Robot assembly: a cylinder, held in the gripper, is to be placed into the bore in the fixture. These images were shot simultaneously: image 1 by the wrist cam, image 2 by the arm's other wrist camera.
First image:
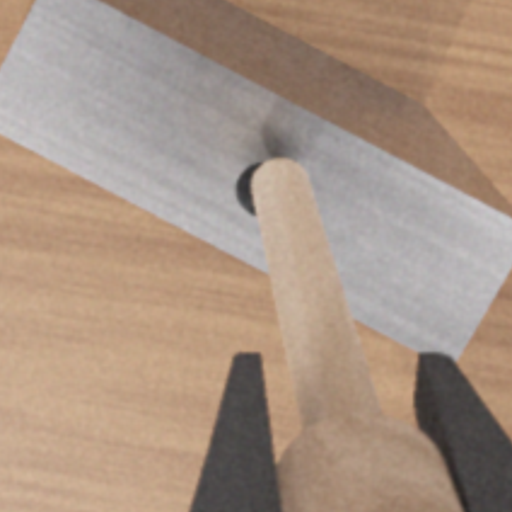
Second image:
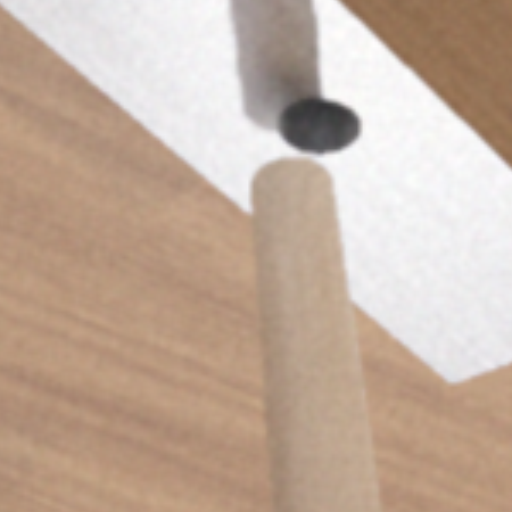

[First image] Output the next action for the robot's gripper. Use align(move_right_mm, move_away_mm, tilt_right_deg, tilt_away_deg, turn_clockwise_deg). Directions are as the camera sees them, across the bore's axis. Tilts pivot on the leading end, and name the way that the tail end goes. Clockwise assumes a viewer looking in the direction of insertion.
align(-2.0, 1.9, 2, -7, 0)
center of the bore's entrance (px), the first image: x=263, y=189
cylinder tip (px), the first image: x=280, y=185
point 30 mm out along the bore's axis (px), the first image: x=299, y=313
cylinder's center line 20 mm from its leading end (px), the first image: x=307, y=287
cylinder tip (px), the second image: x=292, y=187
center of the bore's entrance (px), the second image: x=319, y=127
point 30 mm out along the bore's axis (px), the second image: x=336, y=474
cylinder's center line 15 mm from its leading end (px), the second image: x=307, y=335
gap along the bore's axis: 4.8 mm
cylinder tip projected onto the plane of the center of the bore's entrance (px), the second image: x=290, y=140
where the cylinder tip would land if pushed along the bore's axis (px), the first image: x=275, y=170
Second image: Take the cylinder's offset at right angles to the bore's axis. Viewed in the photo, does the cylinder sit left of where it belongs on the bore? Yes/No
Yes
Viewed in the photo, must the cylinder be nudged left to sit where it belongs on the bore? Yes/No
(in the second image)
No
